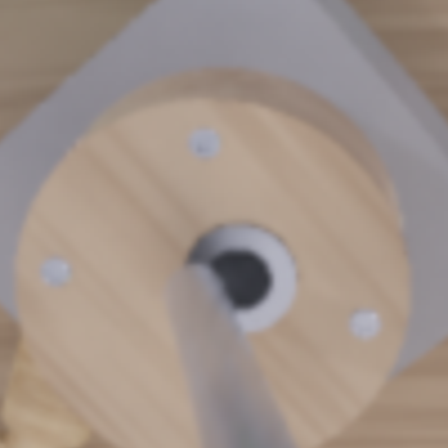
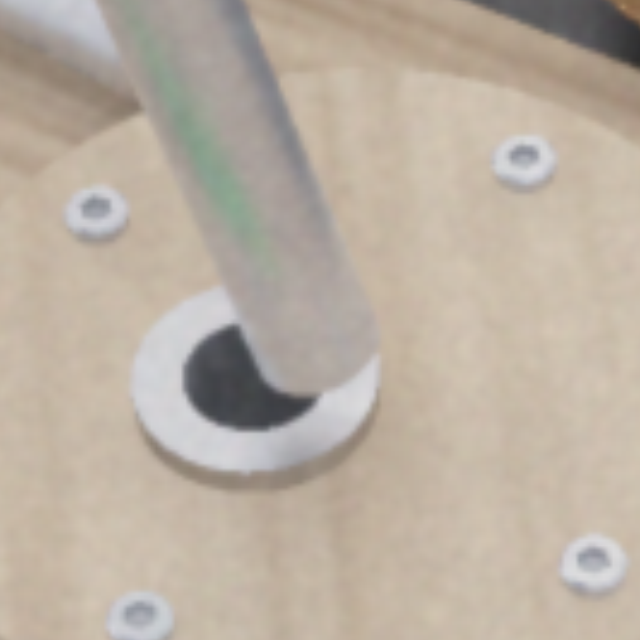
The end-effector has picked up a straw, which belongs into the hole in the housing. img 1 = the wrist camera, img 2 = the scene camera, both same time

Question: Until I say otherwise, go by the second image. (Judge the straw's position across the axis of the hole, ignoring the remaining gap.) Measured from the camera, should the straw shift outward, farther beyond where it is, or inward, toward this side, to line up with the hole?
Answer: Outward
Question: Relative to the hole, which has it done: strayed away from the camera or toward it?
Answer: toward
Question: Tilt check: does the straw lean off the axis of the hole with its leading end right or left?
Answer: Right
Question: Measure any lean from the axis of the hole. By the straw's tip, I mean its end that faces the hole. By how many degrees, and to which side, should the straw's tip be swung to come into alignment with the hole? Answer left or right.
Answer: 12 degrees, left
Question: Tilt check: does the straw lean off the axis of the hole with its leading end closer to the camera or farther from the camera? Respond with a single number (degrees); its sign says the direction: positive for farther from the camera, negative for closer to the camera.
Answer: -1
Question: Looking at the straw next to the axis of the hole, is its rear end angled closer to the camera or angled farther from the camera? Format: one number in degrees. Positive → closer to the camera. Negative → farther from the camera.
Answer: -1
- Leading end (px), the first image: (193, 294)
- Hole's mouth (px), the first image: (239, 280)
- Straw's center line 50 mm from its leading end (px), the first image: (222, 375)
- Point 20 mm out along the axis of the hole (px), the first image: (230, 320)
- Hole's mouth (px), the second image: (255, 375)
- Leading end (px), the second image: (318, 344)
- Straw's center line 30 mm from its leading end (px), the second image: (210, 95)
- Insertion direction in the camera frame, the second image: [0.07, 0.64, 0.77]
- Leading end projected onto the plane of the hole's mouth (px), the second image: (325, 413)
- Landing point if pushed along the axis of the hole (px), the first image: (198, 277)
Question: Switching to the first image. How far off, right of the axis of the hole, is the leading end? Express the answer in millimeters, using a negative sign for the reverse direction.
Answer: -7.1
